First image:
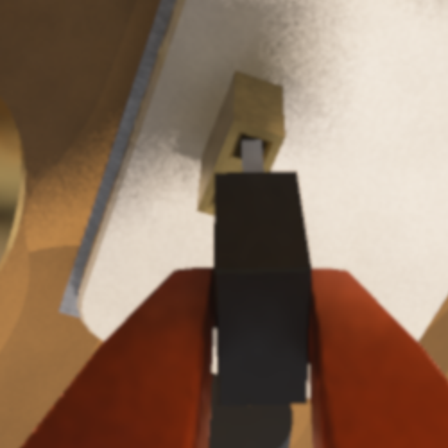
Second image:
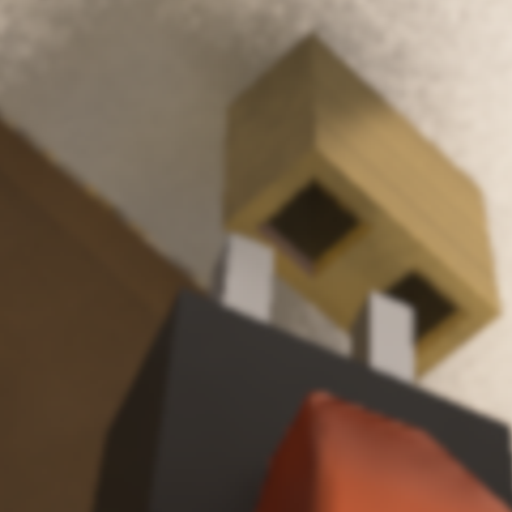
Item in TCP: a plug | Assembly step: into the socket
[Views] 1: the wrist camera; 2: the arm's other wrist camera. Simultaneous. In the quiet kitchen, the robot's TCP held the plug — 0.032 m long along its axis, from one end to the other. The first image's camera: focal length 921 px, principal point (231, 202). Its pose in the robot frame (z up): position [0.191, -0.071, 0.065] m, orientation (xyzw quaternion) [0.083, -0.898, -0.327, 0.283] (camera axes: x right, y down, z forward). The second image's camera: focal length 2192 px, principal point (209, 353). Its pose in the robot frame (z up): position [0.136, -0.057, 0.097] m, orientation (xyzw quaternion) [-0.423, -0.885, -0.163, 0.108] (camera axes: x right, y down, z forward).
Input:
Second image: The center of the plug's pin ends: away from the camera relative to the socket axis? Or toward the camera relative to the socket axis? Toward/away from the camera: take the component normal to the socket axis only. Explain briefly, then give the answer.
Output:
The second image: leading end at (312, 288), socket at (363, 272)
The first image: leading end at (251, 177), socket at (239, 175)
Let g be the gap along the axis, d the offset away from the second image's camera, and s the offset to the right in the second image
s ≈ -2.8 mm
In the second image it looks 0.7 mm out along the axis: 0.53 g + 0.85 d + 0.02 s = 0.7
In the first image it looks 1.5 mm across the axis (right is positive): -0.87 d + 0.5 s = 1.5
Solving: g = 6.8 mm, d = -3.3 mm
Answer: toward
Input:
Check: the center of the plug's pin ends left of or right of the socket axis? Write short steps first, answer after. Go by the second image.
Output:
Leading end at (312, 288), socket at (363, 272)
Gap along the axis ≈ 6.7 mm
Pushed straight in, it lands at (310, 223)
Its miss has a component of 51.1 px left
Scale that way ≈ 18.06 px/mm
Offset = 51.1 / 18.06 = 2.8 mm
Answer: left
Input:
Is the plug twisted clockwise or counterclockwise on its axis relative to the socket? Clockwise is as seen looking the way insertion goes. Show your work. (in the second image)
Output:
Across its leading end, its midline runs from (222, 250) to (400, 326)
Matched to the socket, that would run from (242, 225) to (380, 350)
So it's rolled about 20° counterclockwise
Answer: counterclockwise
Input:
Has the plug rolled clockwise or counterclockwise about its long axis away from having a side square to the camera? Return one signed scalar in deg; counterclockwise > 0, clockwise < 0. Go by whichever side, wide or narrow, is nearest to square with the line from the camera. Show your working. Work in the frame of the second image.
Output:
Across its leading end, its midline runs from (222, 250) to (400, 326)
Square to the camera, that would run from (213, 285) to (411, 292)
So it's rolled about 24° clockwise
Answer: -24
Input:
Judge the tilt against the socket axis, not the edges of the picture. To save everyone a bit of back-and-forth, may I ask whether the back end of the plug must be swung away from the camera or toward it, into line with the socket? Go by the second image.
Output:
Away
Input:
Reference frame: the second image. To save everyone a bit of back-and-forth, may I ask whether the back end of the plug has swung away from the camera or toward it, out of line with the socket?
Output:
Toward
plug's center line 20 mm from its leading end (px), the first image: (257, 270)
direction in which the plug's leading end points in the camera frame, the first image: [-0.01, -0.52, 0.85]
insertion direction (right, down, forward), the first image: [0.02, -0.57, 0.82]
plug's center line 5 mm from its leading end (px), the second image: (310, 337)
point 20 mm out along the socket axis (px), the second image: (378, 491)
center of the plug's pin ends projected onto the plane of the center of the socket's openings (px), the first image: (251, 149)
